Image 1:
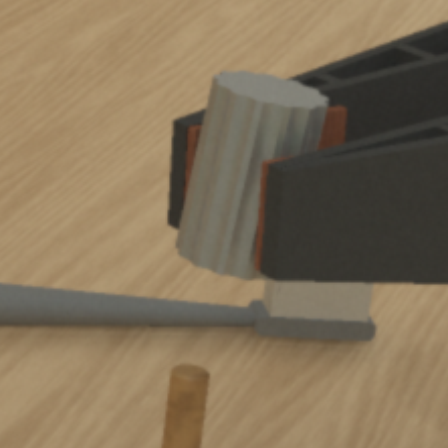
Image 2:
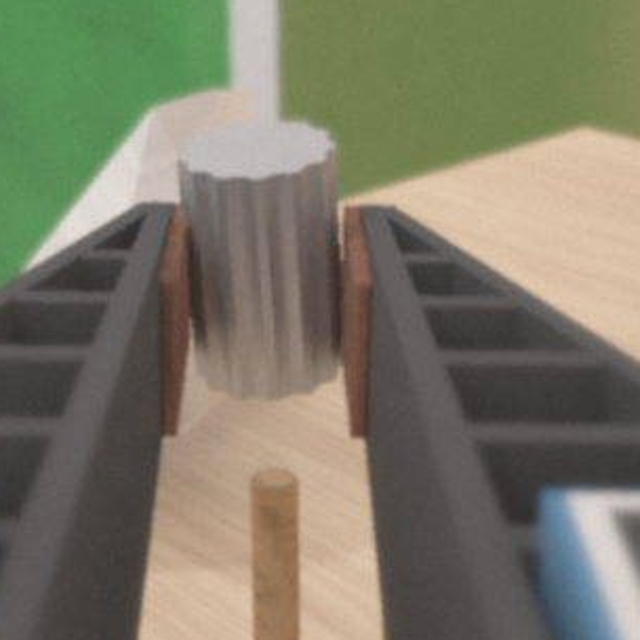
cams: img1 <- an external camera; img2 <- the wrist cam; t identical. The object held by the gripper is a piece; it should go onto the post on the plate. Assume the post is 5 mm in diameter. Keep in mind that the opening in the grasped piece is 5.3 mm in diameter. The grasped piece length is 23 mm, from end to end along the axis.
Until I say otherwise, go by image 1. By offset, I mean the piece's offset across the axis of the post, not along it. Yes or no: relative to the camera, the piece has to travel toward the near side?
Yes

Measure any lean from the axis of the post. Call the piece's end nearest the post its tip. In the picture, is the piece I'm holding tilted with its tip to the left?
Yes

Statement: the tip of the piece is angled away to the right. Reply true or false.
false

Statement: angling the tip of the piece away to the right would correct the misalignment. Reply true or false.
true

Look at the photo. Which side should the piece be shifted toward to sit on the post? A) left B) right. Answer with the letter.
A

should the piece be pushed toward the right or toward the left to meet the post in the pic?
toward the left

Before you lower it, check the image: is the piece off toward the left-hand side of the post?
No
